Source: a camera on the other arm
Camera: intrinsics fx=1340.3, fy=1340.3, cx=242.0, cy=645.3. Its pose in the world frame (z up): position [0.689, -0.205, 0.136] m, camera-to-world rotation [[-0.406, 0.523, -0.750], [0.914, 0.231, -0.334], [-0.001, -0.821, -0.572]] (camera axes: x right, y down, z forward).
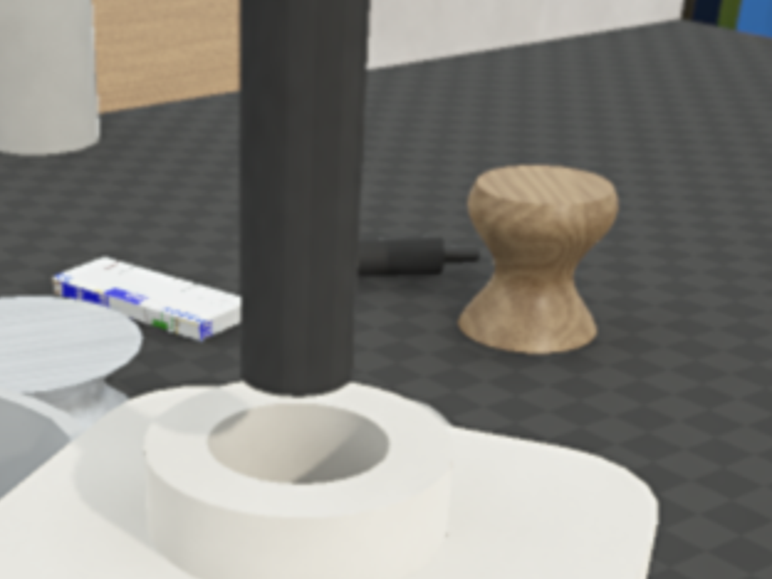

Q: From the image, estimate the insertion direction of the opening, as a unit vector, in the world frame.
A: [0.00, 0.00, -1.00]
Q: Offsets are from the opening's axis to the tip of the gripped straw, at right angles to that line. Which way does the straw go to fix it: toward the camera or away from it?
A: Away from the camera, 5 mm.
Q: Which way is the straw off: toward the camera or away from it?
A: Toward the camera, 5 mm.
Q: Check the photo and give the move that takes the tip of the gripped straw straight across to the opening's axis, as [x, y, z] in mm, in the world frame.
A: [-4.5, -1.4, 0.0]
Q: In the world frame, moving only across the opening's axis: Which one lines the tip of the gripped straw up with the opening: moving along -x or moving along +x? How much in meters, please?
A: -x, 0.004 m
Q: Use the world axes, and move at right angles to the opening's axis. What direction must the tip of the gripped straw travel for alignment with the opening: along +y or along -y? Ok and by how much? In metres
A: -y, 0.001 m
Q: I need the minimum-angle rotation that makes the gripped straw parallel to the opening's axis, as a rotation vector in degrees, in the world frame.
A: [0, 0, 0]
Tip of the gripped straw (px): (296, 374)
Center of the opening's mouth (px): (298, 441)
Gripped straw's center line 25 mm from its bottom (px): (303, 68)
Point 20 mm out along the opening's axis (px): (303, 228)
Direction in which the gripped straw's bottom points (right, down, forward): [0.00, 0.82, 0.57]
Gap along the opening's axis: 0.009 m
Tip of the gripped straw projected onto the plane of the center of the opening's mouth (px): (294, 464)
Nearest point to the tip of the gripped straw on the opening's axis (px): (300, 353)
